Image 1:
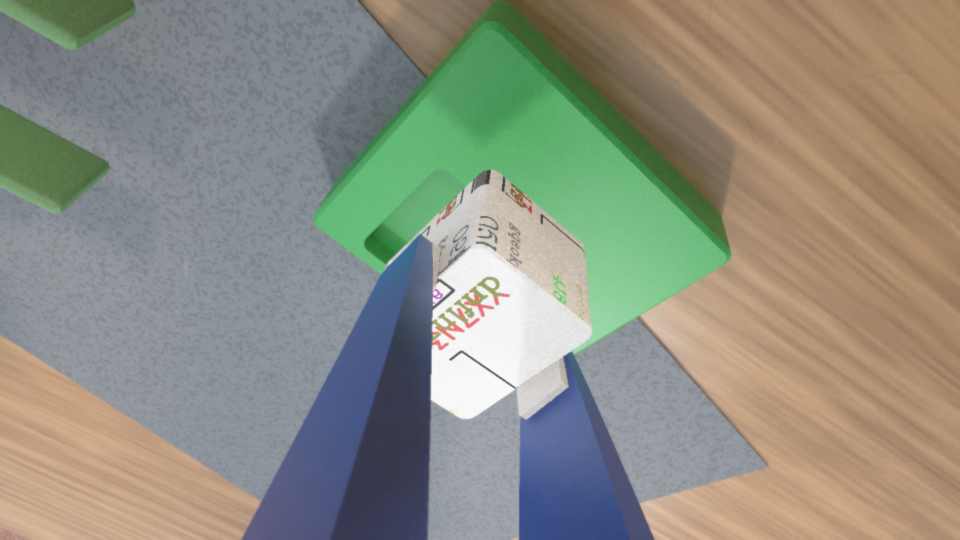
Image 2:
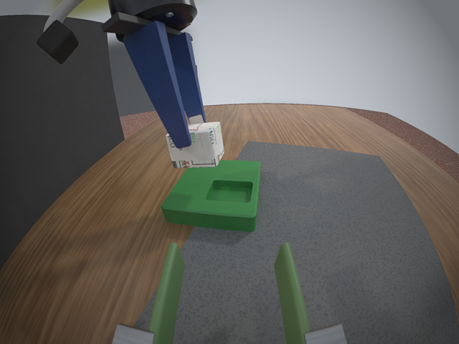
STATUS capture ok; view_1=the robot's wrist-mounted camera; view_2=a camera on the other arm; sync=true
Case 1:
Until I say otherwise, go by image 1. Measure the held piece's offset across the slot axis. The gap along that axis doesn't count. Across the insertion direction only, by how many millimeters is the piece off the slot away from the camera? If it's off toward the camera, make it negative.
-22.8 mm
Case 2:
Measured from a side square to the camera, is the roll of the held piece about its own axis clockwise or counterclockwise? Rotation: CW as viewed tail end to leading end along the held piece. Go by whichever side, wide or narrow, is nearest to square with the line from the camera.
clockwise
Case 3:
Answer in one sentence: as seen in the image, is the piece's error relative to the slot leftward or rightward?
Its error is rightward.
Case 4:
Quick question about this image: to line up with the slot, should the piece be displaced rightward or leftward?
It should be displaced leftward.
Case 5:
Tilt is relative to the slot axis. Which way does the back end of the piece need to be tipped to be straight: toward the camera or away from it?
The back end needs to be tipped away from the camera.
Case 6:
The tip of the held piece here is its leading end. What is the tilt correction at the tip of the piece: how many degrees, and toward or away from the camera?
3° toward the camera
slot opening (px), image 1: (439, 240)
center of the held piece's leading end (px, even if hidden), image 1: (482, 258)
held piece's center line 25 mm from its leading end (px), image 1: (473, 329)
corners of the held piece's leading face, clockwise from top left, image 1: (384, 267), (489, 166), (586, 248), (477, 333)
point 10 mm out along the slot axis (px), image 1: (432, 261)
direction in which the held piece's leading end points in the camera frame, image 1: [0.08, -0.60, 0.79]
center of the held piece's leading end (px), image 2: (199, 159)
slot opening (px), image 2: (230, 190)
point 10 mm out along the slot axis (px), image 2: (229, 181)
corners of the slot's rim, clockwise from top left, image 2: (213, 179), (253, 181), (250, 202), (204, 199)
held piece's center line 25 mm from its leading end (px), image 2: (194, 132)
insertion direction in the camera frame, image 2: [0.06, 0.86, 0.51]
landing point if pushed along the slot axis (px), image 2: (203, 188)
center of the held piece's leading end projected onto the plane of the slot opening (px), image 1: (499, 191)
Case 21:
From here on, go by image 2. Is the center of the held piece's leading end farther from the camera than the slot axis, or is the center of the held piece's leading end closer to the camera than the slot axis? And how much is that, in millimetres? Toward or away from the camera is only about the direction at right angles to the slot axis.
farther, 8.6 mm
